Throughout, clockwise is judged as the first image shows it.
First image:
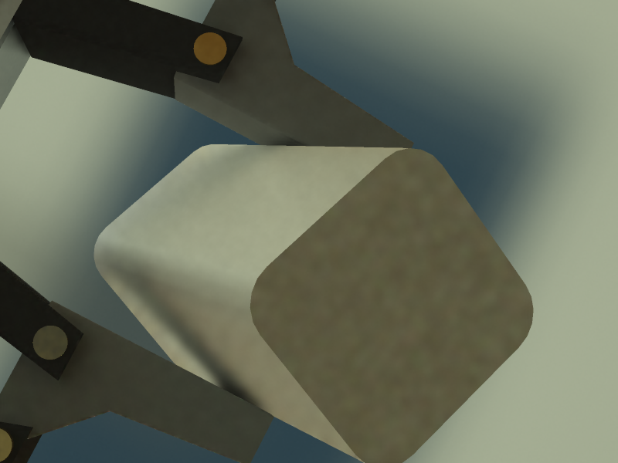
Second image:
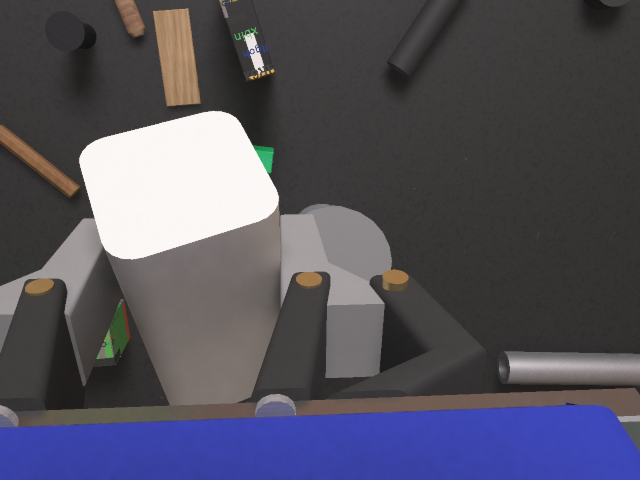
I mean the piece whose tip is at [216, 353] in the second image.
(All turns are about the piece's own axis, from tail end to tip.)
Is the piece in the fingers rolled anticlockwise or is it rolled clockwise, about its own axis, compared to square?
clockwise
